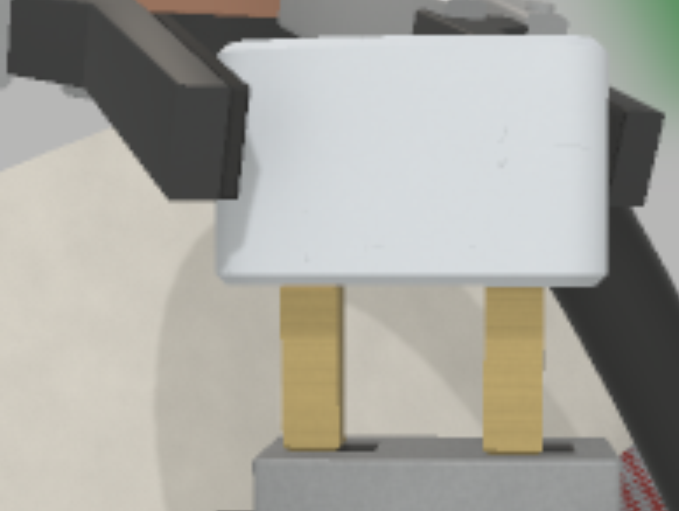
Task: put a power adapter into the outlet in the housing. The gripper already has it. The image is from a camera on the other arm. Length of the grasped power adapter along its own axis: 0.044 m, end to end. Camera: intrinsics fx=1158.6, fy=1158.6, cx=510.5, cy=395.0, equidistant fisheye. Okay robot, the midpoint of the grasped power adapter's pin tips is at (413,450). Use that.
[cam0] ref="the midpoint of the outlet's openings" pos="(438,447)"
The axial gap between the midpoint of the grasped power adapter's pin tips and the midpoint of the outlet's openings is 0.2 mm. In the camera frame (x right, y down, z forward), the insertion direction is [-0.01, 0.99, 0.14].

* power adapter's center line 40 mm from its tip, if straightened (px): (413,82)
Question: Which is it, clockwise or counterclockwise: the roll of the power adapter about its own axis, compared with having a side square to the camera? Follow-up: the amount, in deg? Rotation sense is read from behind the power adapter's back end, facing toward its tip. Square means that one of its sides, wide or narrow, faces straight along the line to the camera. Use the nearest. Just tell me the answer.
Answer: clockwise, 6.9°
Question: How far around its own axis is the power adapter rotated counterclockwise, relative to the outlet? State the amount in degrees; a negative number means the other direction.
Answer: -2.8
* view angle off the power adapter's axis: 79.4°
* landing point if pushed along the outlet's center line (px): (413,451)
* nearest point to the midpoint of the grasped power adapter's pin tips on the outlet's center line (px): (438,446)
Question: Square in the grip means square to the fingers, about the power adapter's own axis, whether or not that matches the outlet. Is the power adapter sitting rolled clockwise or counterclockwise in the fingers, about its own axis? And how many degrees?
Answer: clockwise, 31.5°
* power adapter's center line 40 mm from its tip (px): (413,82)
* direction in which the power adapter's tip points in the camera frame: [-0.01, 0.99, 0.14]
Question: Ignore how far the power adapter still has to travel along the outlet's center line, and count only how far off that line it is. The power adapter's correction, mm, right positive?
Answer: 2.8 mm
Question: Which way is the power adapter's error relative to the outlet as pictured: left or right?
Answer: Left
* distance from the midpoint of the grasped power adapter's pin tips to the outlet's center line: 3.7 mm
